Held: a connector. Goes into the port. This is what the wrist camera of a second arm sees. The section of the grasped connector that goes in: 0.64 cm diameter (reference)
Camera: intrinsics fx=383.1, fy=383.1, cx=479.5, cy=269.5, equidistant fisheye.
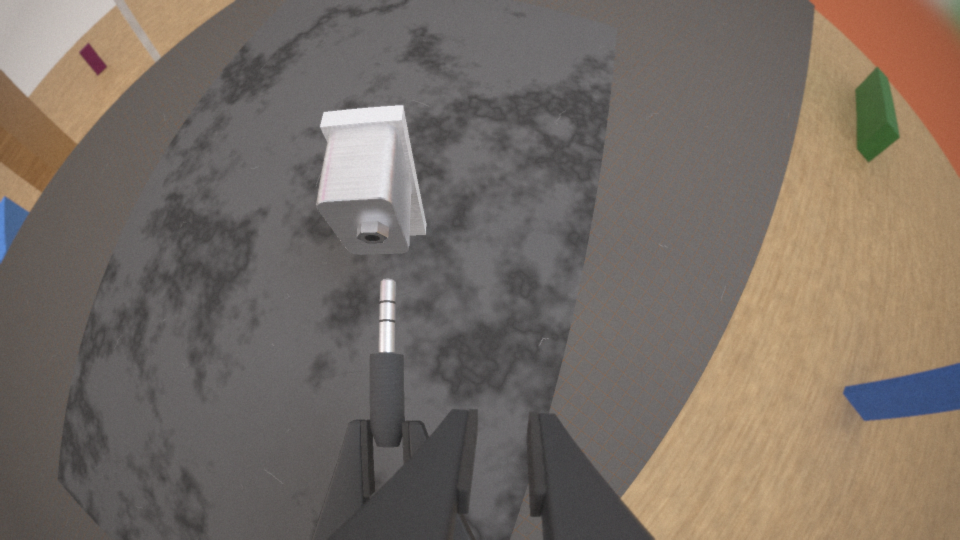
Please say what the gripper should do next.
Shift the connector 0.76 cm left and 0.39 cm away from the camera. Then push it straight in.
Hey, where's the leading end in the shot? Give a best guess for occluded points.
(388, 280)
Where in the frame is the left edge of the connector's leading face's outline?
(382, 280)
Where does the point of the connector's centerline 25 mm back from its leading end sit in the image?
(386, 342)
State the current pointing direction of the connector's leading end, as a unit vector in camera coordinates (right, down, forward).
[-0.04, -0.95, 0.32]
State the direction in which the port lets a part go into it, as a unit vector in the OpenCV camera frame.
[-0.04, -0.95, 0.32]
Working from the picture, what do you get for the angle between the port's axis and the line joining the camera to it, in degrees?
67°
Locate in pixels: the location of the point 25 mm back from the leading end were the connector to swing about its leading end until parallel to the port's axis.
(386, 342)
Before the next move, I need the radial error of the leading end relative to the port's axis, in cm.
0.86 cm
